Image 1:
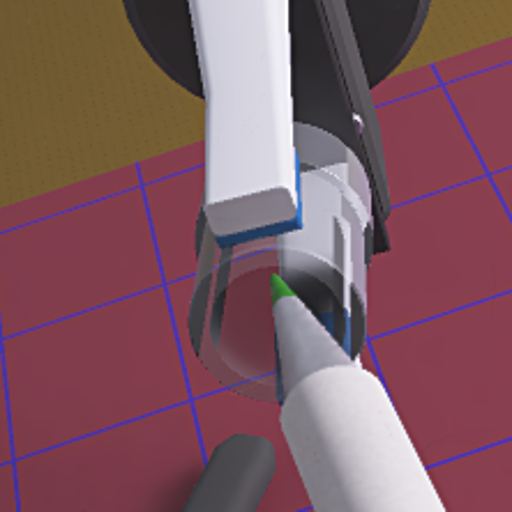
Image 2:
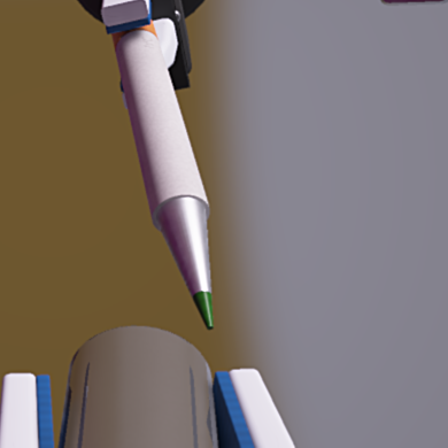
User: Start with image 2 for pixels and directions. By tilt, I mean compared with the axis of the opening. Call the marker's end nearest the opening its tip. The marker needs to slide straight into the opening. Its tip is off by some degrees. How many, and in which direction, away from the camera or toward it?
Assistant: 14 degrees, away from the camera.

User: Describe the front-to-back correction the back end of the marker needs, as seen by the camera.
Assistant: Leaning away from the camera

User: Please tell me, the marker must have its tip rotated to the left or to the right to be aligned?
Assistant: To the left.

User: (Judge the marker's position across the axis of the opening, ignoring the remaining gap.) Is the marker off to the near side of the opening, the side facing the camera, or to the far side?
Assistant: near

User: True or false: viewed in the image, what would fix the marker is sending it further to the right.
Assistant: False

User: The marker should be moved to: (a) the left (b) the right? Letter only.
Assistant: a
